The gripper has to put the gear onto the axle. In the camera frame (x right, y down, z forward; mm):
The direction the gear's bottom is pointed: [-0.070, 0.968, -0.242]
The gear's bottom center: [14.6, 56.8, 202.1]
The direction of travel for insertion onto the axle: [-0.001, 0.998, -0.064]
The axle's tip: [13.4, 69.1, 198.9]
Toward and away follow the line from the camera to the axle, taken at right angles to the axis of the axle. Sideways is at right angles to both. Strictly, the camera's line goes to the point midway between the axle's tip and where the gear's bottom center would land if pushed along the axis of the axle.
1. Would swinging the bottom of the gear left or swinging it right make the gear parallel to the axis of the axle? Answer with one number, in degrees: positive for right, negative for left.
+3.2
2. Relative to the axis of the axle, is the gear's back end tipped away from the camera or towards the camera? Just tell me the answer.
Away
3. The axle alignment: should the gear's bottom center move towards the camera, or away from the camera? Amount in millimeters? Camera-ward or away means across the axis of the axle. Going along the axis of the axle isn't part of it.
2.4 mm towards
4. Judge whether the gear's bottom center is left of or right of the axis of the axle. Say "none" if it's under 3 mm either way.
none
